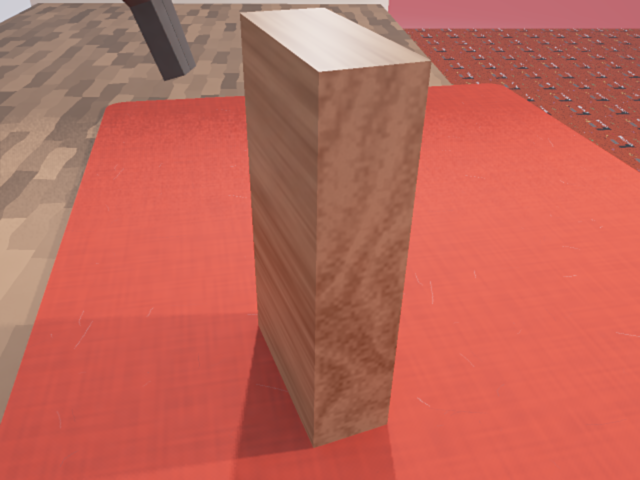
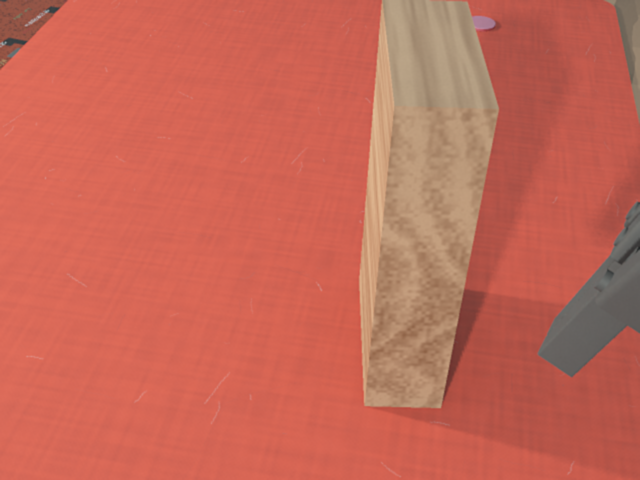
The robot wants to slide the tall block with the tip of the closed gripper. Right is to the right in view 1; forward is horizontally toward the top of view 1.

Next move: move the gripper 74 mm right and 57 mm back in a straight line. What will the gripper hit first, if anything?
The tall block
